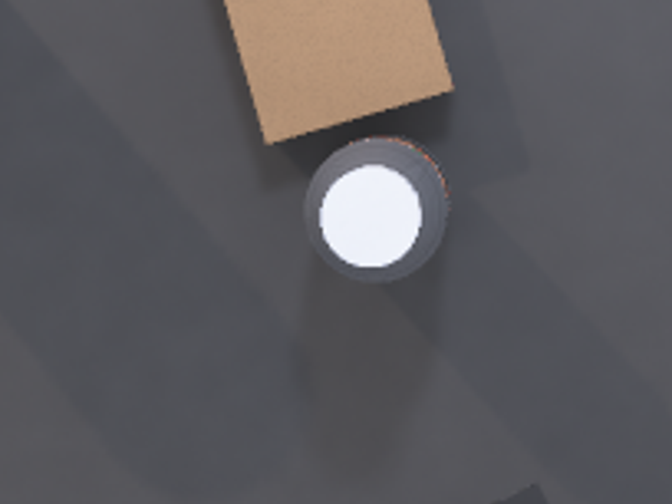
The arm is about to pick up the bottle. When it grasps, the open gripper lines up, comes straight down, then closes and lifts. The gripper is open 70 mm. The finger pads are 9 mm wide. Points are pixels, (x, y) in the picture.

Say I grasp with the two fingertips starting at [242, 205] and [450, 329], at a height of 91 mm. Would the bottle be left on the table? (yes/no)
yes
